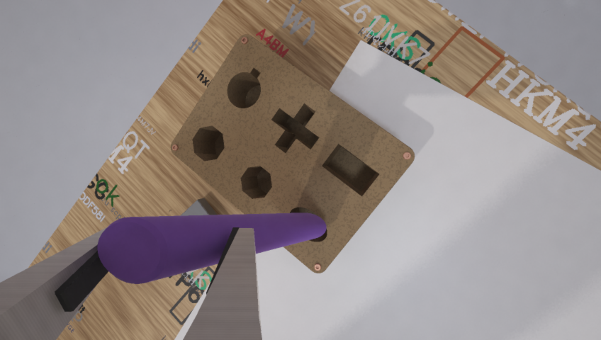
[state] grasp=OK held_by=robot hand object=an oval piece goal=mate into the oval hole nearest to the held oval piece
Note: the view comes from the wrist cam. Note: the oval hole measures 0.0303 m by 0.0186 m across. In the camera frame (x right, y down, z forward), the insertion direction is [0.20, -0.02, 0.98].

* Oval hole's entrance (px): (307, 224)
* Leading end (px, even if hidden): (306, 225)
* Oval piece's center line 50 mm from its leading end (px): (265, 231)
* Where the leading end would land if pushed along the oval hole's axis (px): (308, 223)

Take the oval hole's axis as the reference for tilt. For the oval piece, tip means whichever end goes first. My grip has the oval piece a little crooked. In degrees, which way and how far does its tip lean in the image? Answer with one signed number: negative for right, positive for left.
-13°

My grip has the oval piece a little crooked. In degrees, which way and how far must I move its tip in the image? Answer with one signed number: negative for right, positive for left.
13°

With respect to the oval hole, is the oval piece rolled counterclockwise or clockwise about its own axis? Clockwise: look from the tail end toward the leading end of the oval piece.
Counterclockwise

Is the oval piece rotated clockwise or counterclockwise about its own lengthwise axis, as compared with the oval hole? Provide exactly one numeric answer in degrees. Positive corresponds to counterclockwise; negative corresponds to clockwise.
36

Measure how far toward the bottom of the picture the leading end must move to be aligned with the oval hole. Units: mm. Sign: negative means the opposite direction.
0.7

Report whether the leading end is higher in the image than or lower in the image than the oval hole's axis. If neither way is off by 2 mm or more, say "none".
none

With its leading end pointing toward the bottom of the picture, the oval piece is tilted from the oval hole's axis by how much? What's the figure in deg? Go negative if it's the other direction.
9

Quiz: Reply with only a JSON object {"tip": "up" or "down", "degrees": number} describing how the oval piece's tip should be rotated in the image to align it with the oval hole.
{"tip": "up", "degrees": 9}
